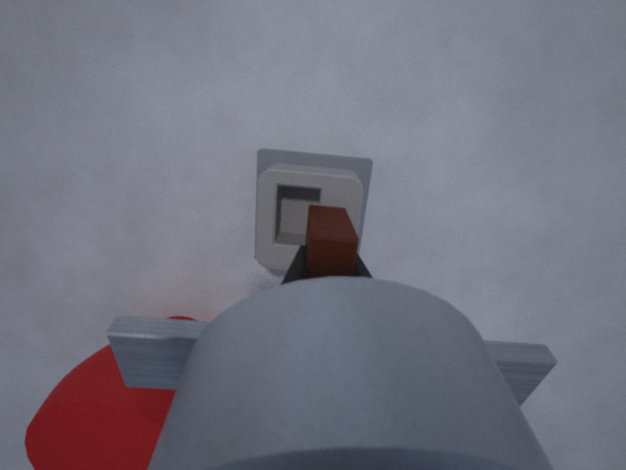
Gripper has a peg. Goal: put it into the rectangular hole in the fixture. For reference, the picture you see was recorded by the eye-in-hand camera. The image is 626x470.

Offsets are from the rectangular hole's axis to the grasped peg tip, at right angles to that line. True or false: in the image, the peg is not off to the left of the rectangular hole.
True
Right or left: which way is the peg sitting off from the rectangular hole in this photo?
right
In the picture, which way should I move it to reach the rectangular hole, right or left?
left
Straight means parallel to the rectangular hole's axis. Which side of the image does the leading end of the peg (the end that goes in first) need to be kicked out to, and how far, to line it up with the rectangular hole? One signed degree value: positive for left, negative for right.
-4.7°
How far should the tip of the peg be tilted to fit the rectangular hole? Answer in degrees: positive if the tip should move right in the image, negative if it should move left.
+4.7°
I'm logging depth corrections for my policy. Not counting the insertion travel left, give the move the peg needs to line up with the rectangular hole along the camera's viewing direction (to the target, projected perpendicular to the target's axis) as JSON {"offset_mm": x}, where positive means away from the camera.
{"offset_mm": -3}
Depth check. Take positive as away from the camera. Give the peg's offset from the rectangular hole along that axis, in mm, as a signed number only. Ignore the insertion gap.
+3
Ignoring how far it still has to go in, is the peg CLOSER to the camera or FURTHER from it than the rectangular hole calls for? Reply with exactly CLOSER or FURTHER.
FURTHER
